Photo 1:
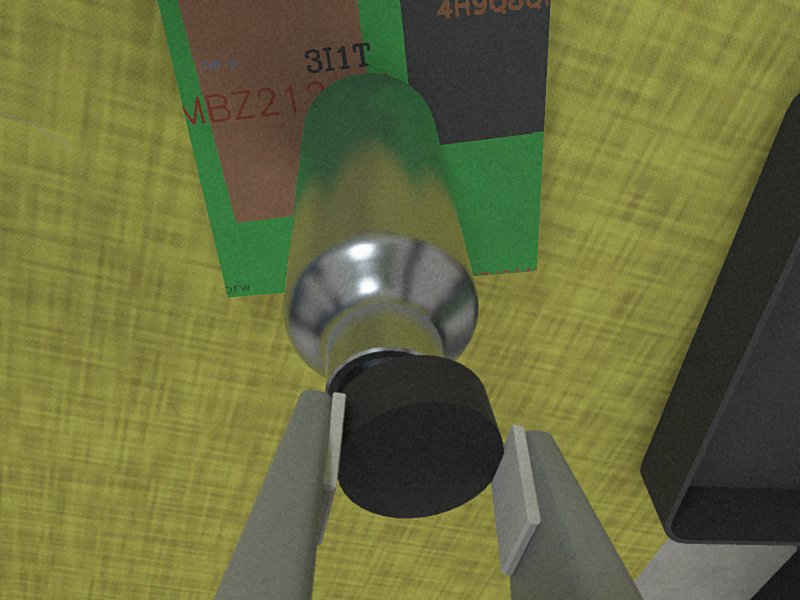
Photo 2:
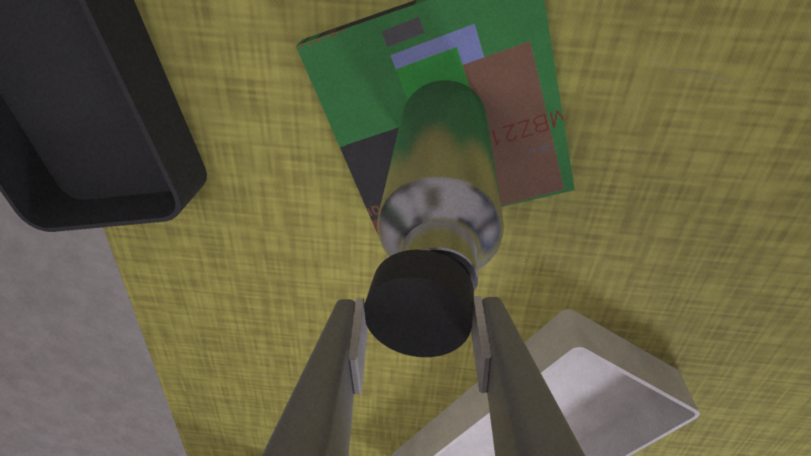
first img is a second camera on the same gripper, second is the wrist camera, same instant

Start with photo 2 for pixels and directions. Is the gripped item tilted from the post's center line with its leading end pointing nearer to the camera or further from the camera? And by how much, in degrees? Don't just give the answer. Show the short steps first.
Leading end at [422, 289]
10 mm back along its center line: [417, 316]
If it were straight, that would be at [420, 316]
The difference has a component of 0.1 px further from the camera
At about 2.92 px/mm, that's 0.1 / 2.92 = 0.0 mm
Its tail end leans asin(0.0 / 10) = 0° that way
So: 0°
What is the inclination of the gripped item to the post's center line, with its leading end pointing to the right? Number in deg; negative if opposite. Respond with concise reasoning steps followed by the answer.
Leading end at [422, 289]
10 mm back along its center line: [417, 316]
If it were straight, that would be at [420, 316]
The difference has a component of 3.2 px to the left
At about 4.04 px/mm, that's 3.2 / 4.04 = 0.8 mm
Its tail end leans asin(0.8 / 10) = 5° that way, so its leading end points to the right
So: 5
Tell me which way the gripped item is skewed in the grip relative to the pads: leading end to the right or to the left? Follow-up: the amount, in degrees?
9° right
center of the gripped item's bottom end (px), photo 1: [410, 414]
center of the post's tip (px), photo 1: [387, 396]
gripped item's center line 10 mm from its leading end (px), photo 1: [420, 458]
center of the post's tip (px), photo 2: [437, 280]
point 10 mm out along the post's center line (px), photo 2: [436, 306]
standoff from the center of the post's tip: 3.8 mm
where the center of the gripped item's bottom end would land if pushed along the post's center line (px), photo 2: [423, 280]
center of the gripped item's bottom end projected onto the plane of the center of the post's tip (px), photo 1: [409, 399]
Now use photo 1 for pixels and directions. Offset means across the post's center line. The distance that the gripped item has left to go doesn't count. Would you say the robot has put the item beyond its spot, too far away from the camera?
Yes
